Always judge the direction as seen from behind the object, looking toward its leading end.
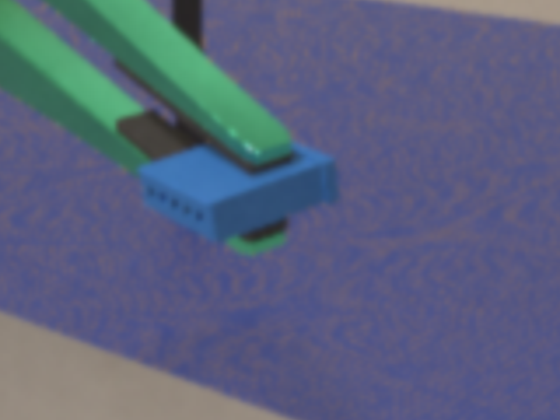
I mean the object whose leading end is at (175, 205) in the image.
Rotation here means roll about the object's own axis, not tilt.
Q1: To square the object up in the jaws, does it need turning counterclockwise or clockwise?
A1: Counterclockwise
